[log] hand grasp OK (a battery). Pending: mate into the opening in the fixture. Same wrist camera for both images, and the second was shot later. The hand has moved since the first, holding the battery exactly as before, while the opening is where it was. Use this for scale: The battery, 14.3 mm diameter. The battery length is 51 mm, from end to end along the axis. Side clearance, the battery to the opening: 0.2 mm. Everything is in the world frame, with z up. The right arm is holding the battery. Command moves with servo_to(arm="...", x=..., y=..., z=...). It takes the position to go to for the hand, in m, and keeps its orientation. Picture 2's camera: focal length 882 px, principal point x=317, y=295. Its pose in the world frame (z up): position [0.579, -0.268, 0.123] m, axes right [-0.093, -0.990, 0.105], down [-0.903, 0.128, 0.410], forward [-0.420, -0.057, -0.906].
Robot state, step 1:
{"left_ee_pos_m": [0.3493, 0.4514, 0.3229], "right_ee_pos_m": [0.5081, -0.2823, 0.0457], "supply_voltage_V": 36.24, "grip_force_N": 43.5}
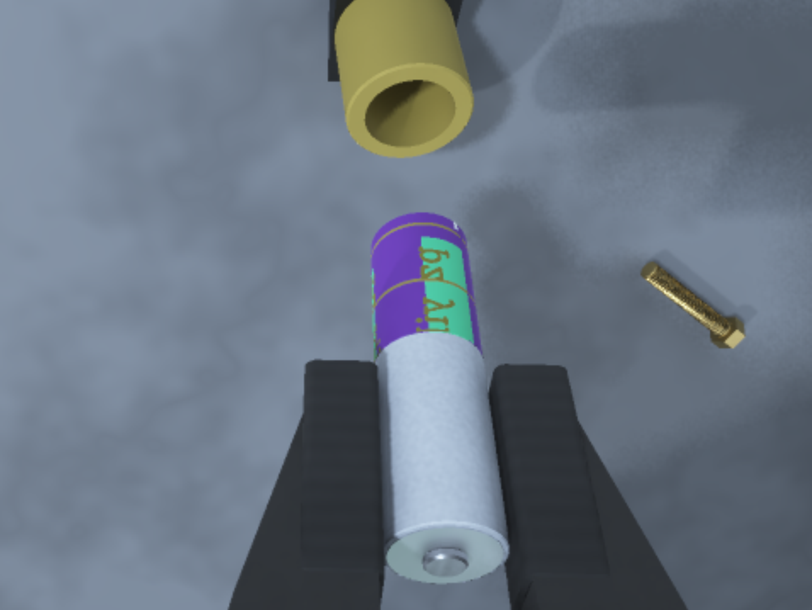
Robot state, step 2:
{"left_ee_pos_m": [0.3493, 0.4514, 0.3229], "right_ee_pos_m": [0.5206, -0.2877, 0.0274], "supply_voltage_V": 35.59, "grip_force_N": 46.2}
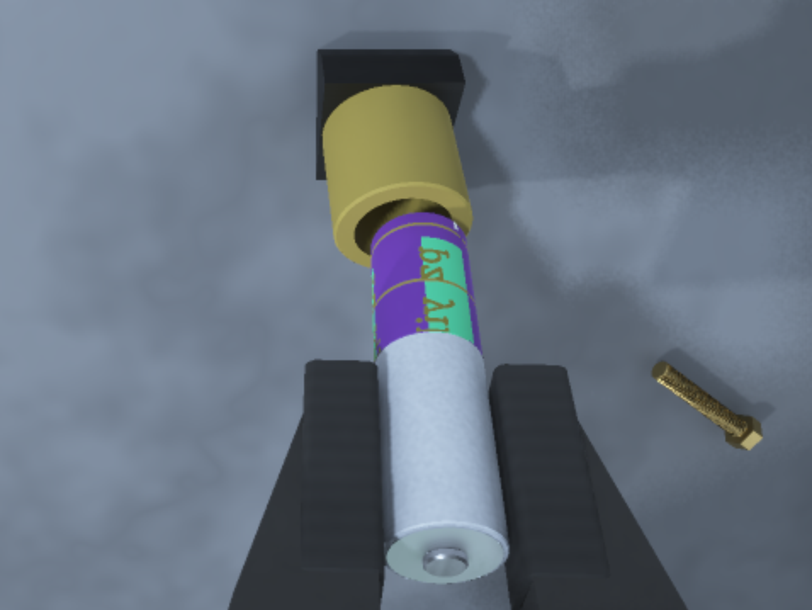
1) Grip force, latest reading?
46.2 N
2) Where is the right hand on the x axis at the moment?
0.5206 m
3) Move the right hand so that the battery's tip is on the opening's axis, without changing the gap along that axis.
servo_to(arm="right", x=0.5227, y=-0.2855, z=0.0285)
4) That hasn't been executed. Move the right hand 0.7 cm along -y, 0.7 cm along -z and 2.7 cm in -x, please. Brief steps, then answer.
Now at [0.5206, -0.2877, 0.0274]
Move by [-0.0270, -0.0070, -0.0070]
x: 0.5206 - 0.0270 = 0.4936
y: -0.2877 - 0.0070 = -0.2947
z: 0.0274 - 0.0070 = 0.0204
Final answer: servo_to(arm="right", x=0.4936, y=-0.2947, z=0.0204)
